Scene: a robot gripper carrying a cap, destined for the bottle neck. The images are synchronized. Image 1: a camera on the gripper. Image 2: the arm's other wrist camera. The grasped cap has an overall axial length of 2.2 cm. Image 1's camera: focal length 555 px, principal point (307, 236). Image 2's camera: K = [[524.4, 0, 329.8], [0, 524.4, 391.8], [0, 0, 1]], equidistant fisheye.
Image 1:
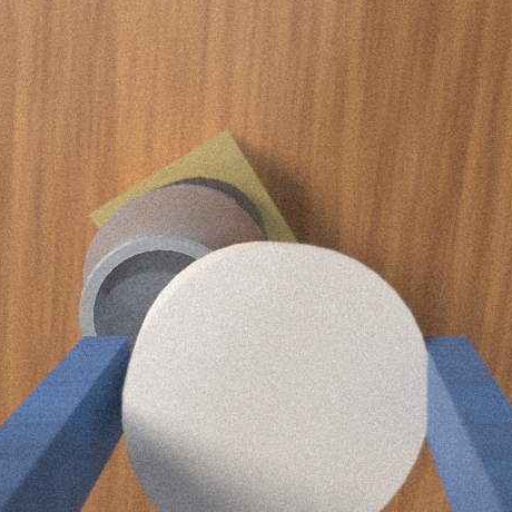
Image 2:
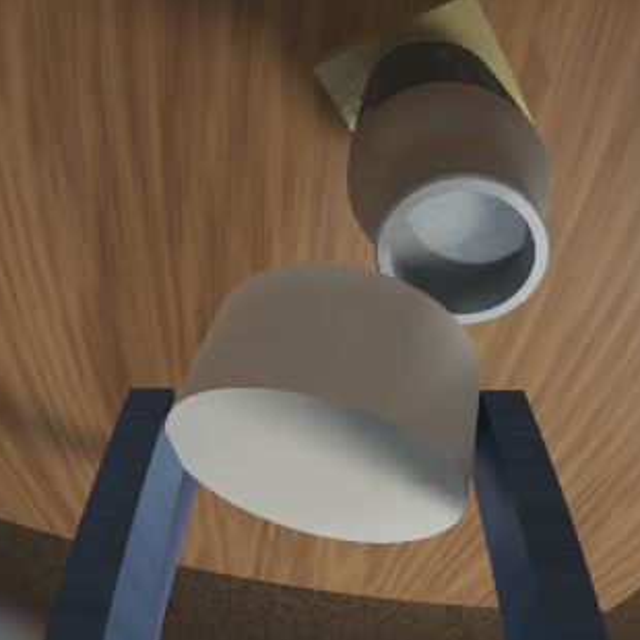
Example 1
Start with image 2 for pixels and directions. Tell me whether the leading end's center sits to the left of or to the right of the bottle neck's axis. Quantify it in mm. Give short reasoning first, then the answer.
Leading end at (344, 365), bottle neck at (463, 257)
Gap along the axis ≈ 35.9 mm
Pushed straight on, it lands at (359, 250)
Its miss has a component of 104.8 px to the left
Scale that way ≈ 4.62 px/mm
Offset = 104.8 / 4.62 = 22.7 mm
=> left, 22.7 mm
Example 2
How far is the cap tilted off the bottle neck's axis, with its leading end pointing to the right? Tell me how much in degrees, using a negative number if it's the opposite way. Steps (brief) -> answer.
Leading end at (344, 365)
20 mm back along its center line: (313, 471)
If it were straight, that would be at (332, 465)
The difference has a component of 20.5 px to the left
At about 6.93 px/mm, that's 20.5 / 6.93 = 3.0 mm
Its back end leans asin(3.0 / 20) = 9° that way, so its leading end points to the right
=> 9
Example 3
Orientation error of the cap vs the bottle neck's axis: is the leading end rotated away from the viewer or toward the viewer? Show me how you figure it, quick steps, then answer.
Leading end at (344, 365)
20 mm back along its center line: (313, 471)
If it were straight, that would be at (332, 465)
The difference has a component of 9.3 px away from the viewer
At about 4.1 px/mm, that's 9.3 / 4.1 = 2.3 mm
Its back end leans asin(2.3 / 20) = 7° that way, so its leading end points toward the viewer
=> toward
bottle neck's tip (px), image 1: (162, 316)
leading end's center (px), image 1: (262, 365)
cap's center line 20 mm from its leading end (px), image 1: (284, 397)
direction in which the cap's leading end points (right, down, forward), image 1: [-0.24, -0.01, 0.97]
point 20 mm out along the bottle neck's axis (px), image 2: (473, 314)
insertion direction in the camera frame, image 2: [0.11, -0.73, 0.67]
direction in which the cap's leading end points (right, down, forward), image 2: [0.24, -0.80, 0.56]
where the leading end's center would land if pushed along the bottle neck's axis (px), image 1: (258, 310)
